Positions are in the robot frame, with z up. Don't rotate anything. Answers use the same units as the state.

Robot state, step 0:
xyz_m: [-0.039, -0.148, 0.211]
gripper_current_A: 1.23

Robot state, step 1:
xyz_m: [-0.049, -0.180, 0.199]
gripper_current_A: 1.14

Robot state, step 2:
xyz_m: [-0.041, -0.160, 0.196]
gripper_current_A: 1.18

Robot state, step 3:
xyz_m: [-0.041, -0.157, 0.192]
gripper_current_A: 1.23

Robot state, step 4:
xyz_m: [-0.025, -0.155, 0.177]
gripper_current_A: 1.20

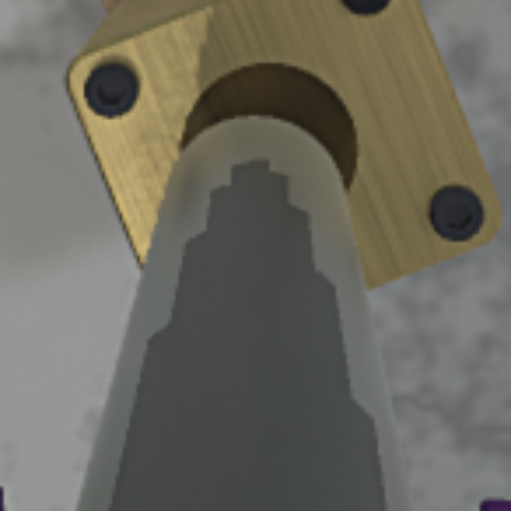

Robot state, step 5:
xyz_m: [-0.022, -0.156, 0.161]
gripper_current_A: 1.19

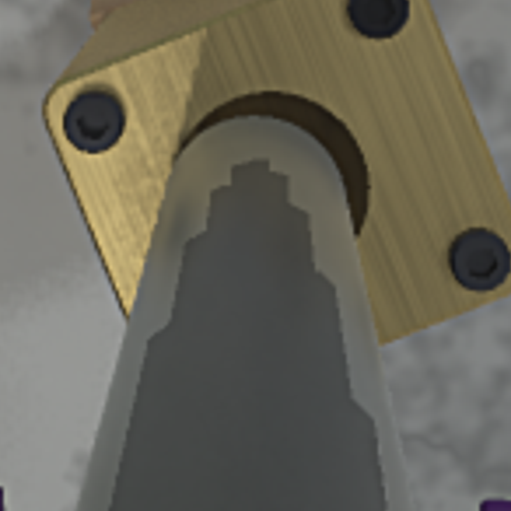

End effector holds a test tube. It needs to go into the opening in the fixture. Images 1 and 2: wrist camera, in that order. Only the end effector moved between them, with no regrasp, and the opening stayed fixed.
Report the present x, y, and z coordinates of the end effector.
[-0.022, -0.156, 0.161]

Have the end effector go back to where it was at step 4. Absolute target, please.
[-0.025, -0.155, 0.177]
